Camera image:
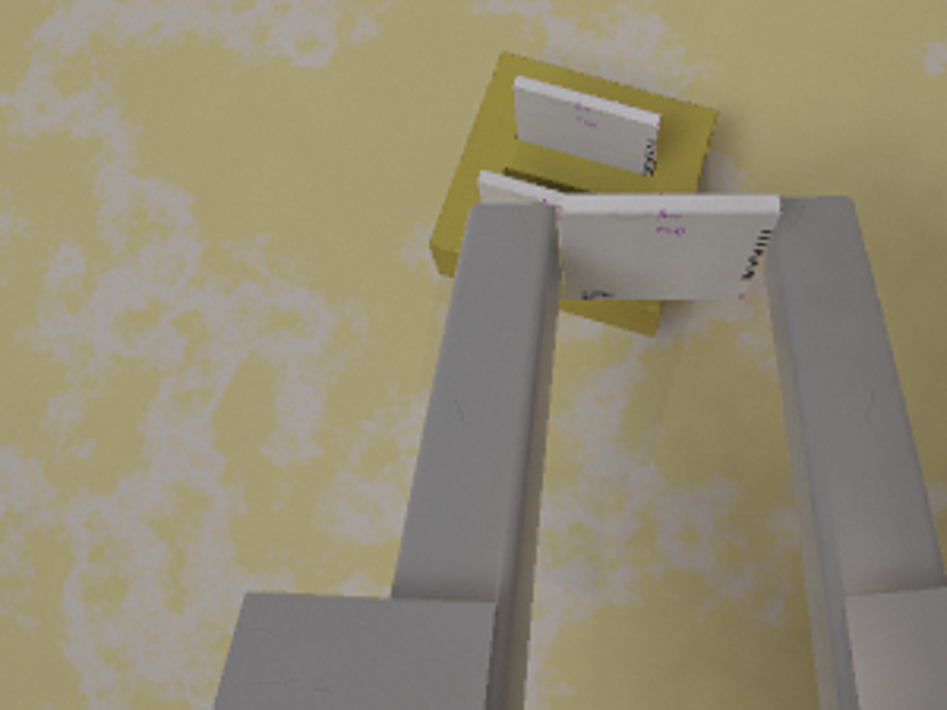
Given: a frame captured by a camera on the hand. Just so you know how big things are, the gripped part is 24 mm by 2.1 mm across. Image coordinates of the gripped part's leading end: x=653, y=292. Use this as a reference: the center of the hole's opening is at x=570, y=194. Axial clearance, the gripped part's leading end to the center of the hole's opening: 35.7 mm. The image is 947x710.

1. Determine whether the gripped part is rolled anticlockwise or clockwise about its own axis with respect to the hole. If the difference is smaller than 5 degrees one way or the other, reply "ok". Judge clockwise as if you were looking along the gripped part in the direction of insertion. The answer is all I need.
anticlockwise

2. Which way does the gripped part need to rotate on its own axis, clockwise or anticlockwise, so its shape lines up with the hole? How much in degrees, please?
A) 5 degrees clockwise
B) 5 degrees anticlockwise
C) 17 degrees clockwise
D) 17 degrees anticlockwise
C

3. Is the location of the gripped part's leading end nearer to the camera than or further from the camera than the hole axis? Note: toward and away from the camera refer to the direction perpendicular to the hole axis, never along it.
nearer

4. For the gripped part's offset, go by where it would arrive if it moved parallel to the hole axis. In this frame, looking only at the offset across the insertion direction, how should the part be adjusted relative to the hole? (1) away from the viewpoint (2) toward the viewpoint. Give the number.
1

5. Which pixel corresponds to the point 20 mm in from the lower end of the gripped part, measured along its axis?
x=664, y=241

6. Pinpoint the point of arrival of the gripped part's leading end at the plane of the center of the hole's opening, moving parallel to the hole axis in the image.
x=639, y=358

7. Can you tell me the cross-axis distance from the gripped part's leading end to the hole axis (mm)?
31
